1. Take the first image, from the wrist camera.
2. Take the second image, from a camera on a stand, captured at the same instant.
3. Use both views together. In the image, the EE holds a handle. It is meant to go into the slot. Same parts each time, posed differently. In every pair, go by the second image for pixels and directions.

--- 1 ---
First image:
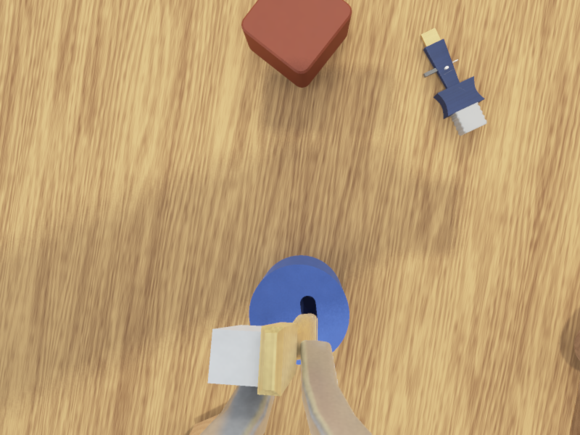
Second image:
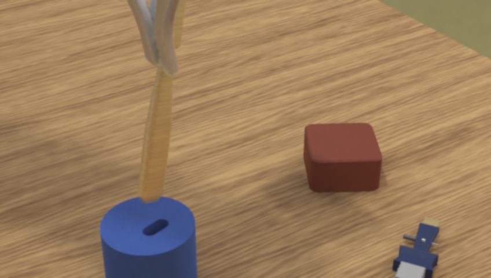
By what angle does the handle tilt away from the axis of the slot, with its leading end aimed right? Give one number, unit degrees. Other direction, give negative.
-10
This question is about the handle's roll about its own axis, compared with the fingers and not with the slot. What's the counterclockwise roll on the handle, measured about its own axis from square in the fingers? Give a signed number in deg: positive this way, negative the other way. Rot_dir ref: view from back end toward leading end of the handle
-2
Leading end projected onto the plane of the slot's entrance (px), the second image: [151, 230]
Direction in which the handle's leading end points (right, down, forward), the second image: [-0.15, 0.93, 0.34]

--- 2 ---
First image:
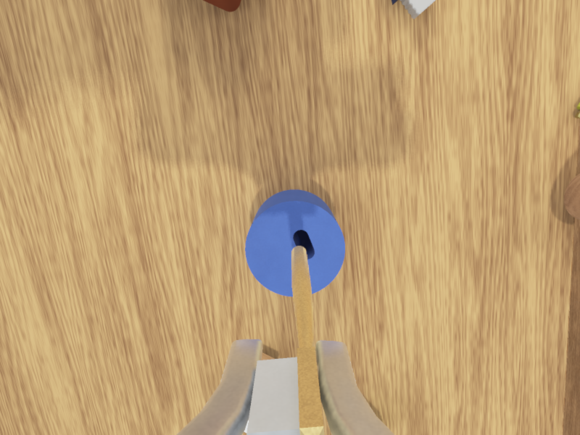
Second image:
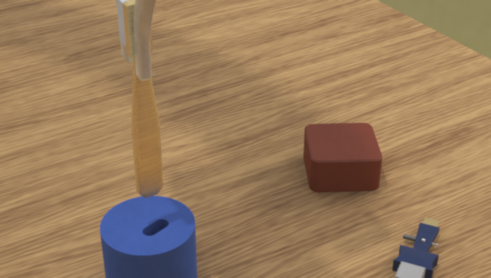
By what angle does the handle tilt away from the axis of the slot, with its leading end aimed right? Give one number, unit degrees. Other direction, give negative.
0
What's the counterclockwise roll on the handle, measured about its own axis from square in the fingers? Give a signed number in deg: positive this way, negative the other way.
7
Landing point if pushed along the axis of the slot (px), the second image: [152, 224]
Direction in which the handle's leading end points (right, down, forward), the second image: [0.00, 0.84, 0.54]

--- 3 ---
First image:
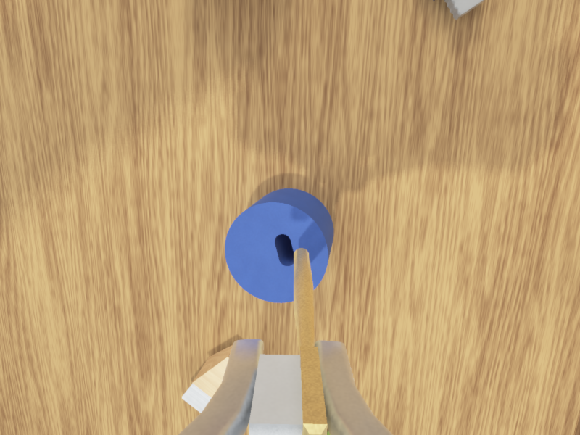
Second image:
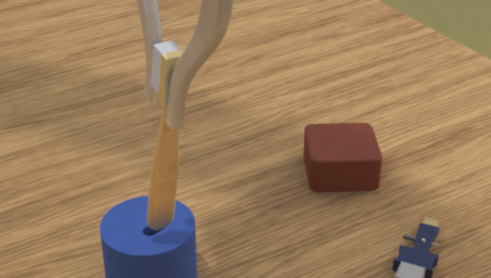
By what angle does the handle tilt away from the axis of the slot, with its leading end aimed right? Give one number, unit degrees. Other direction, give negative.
-6
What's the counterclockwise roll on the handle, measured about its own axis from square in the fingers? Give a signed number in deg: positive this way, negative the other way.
0
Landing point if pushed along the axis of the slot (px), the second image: [160, 237]
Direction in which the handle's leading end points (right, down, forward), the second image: [-0.13, 0.77, 0.63]
